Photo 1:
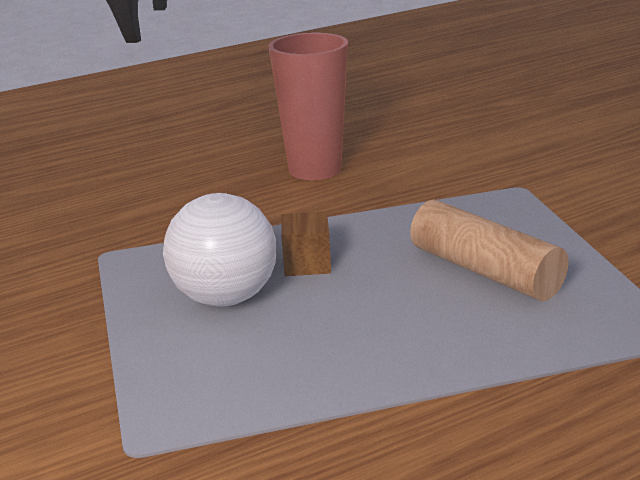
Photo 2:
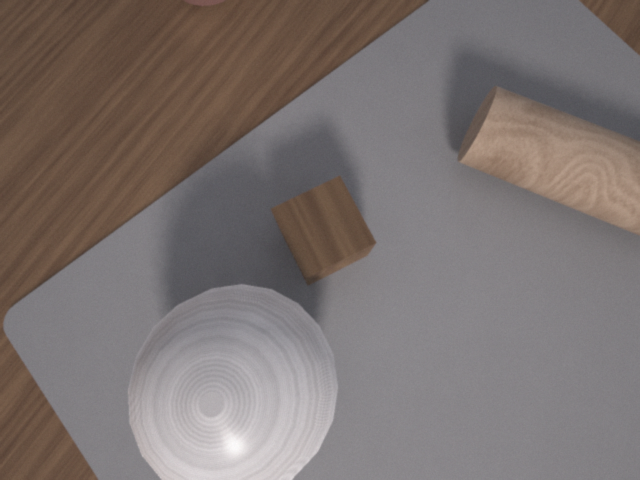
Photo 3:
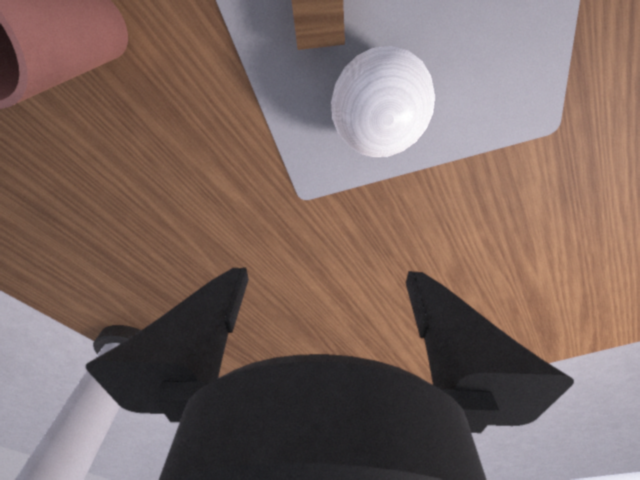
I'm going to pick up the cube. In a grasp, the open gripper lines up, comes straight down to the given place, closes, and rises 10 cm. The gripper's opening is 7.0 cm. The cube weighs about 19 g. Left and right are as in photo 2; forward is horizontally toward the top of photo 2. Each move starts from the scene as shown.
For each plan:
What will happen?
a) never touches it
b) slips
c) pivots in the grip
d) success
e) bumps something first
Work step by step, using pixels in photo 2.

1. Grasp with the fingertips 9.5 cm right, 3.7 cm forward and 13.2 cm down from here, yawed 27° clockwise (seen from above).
Open fingertips: (355, 318) and (371, 140)
Their height above the table: 4.0 cm
Way in: clear.
Between the pads: nothing. They close 0.9 cm short of it.
Answer: a

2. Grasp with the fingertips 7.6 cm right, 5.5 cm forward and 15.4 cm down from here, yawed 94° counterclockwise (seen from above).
Open fingertips: (241, 231) and (386, 168)
Their height above the table: 1.8 cm
Way in: clear.
The fingers overlap it by 1.3 cm from their tips.
Width at the pads: 3.1 cm
Once gripped, the pads press on it head-on.
Weight: about 19 g
Center of mass: (322, 234), 1.5 cm horizontally from the middle of where it's gripped
The pads can hold that.
Answer: d

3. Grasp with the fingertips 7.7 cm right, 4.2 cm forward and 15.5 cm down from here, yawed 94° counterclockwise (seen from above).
Open fingertips: (243, 259) and (388, 194)
Their height above the table: 1.7 cm
Way in: clear.
The fingers overlap it by 1.5 cm from their tips.
Width at the pads: 3.1 cm
Once gripped, the pads press on it head-on.
Weight: about 19 g
Center of mass: (322, 234), 0.4 cm horizontally from the middle of where it's gripped
The pads can hold that.
Answer: d
